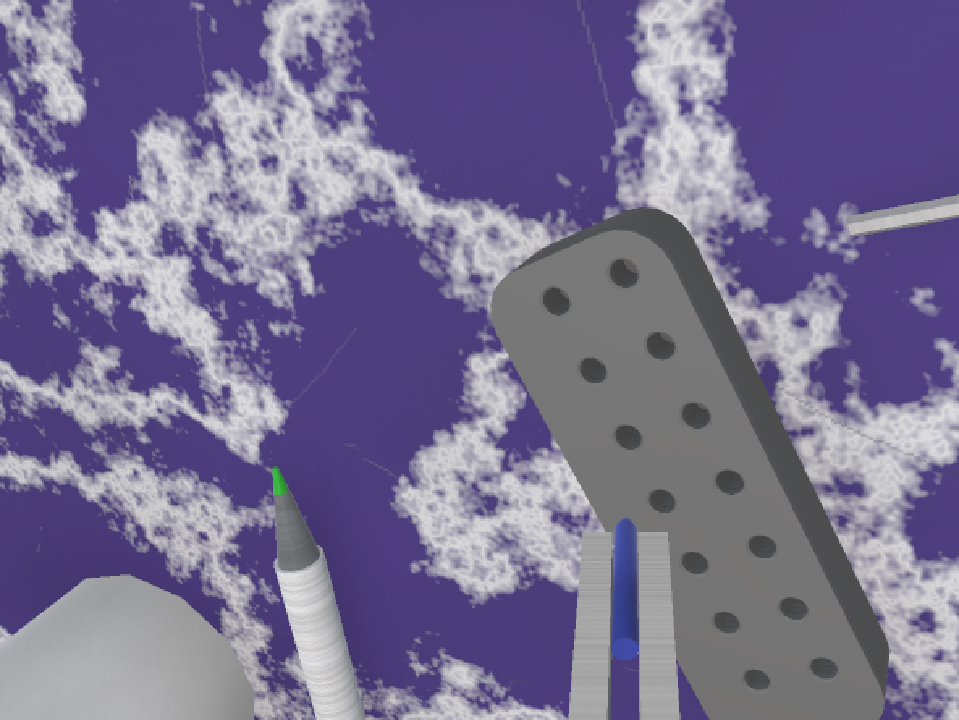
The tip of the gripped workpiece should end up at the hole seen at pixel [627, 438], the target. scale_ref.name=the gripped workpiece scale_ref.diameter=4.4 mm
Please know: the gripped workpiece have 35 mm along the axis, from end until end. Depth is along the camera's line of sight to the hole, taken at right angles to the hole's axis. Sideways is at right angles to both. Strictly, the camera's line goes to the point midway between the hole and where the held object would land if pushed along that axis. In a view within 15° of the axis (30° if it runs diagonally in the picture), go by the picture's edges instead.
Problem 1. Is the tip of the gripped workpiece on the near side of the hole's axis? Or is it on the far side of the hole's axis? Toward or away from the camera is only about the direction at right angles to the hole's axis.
far side
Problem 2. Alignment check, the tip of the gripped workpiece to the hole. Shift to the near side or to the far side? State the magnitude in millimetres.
4.8 mm to the near side
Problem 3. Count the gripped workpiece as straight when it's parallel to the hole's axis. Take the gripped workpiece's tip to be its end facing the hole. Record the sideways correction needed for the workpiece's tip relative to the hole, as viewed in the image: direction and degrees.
Right, 15.4°
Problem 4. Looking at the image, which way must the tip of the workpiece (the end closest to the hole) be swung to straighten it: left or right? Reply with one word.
right
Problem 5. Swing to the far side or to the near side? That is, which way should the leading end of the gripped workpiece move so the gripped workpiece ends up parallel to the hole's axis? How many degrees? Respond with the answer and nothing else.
9.8° to the near side
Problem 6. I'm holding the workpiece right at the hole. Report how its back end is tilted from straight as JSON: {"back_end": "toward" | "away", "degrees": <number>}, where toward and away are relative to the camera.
{"back_end": "toward", "degrees": 9.8}
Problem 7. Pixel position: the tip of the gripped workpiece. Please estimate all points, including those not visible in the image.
[625, 523]
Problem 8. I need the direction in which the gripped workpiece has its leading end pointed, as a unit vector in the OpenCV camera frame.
[0.00, -0.39, 0.92]
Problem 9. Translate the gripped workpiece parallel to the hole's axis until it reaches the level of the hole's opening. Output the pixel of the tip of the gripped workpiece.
[652, 476]
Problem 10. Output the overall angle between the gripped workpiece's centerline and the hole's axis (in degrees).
18.2
